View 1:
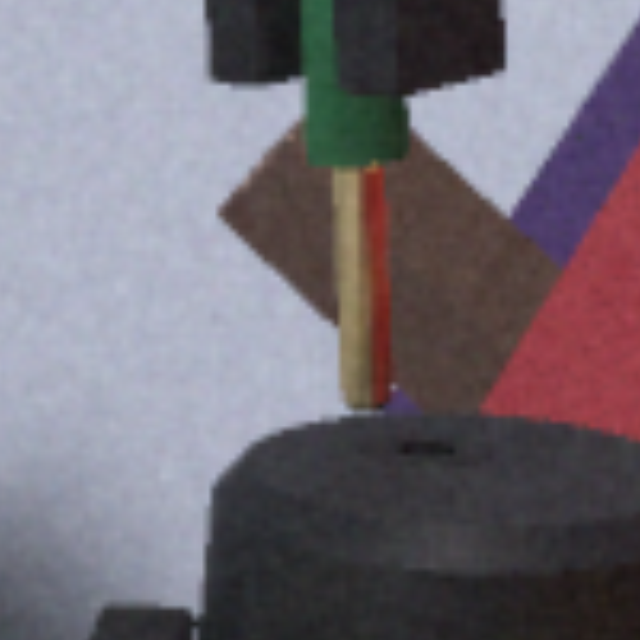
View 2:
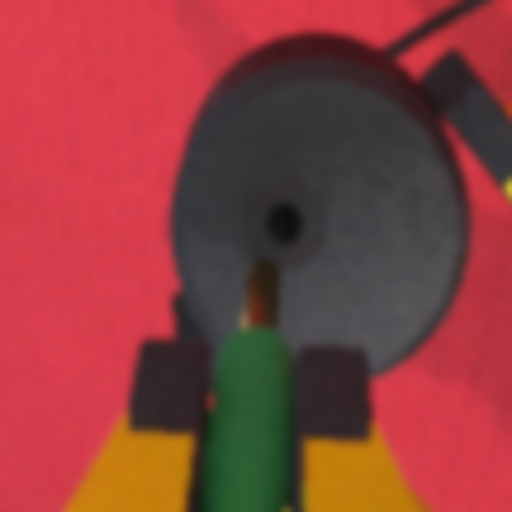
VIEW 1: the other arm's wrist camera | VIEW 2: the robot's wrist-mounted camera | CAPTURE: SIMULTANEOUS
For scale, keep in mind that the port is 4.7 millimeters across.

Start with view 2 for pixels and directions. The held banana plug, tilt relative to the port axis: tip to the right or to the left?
Right
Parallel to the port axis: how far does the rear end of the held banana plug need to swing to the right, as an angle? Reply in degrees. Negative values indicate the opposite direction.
2
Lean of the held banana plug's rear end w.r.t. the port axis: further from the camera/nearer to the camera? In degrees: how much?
7° further
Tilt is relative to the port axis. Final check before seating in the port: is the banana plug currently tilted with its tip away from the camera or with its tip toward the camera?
It is tilted with its tip 7° toward the camera.
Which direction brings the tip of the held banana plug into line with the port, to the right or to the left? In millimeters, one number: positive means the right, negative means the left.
2
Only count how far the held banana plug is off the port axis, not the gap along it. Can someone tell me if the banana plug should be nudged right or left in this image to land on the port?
It should be nudged right.
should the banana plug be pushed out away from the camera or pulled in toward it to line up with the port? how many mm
pulled in toward the camera, 4 mm
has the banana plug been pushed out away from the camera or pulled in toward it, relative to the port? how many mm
pushed out away from the camera, 4 mm
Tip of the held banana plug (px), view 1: [367, 406]
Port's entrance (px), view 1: [425, 449]
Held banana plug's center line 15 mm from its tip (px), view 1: [359, 198]
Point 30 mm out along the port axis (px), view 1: [447, 43]
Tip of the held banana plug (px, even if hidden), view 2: [264, 273]
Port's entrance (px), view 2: [285, 223]
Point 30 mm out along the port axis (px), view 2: [284, 335]
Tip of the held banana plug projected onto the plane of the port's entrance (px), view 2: [265, 262]
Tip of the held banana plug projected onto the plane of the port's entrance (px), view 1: [364, 453]
